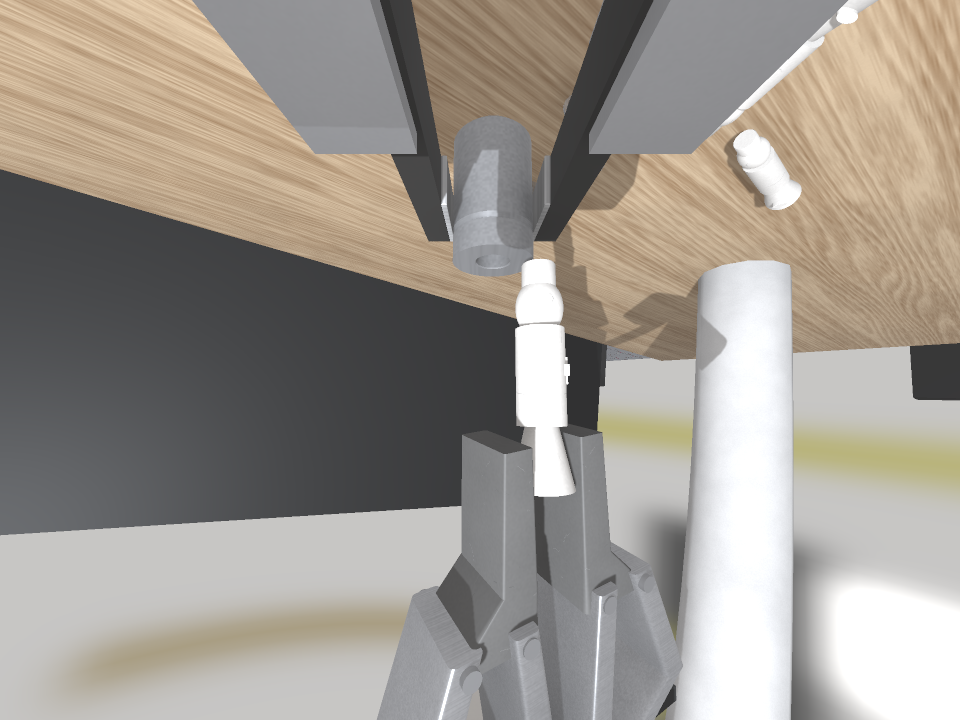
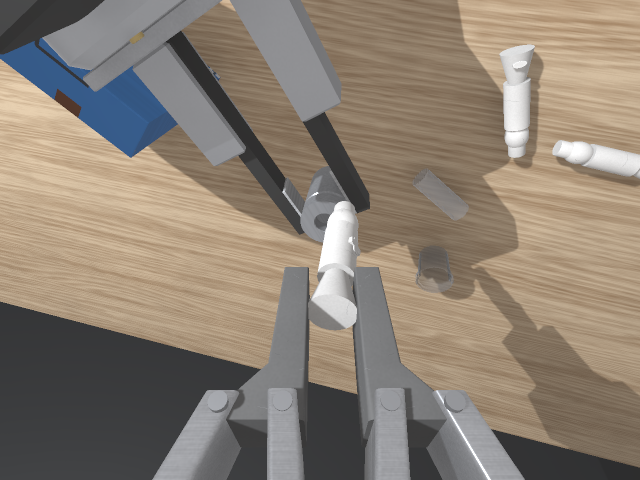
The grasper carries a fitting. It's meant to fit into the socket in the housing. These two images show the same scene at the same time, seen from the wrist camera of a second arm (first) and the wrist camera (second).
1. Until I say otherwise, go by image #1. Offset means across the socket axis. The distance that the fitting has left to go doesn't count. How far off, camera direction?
3.0 mm too close to the camera.
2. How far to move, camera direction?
3.0 mm away from the camera.
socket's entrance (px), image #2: (325, 222)
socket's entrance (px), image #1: (492, 262)
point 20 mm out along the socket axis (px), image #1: (493, 329)
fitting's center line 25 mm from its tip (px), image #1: (540, 353)
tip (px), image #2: (344, 209)
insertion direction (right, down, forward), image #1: [0.00, -0.99, 0.13]
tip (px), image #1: (538, 265)
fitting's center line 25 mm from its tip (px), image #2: (340, 243)
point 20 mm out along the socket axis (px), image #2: (319, 249)
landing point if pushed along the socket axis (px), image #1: (538, 256)
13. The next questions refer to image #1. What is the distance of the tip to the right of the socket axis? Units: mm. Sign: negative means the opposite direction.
+12.9
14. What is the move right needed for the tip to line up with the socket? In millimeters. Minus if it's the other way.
-12.9
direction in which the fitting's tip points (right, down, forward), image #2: [0.12, -0.60, 0.79]
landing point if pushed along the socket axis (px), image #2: (345, 206)
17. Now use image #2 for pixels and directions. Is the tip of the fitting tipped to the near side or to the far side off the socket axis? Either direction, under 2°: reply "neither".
neither
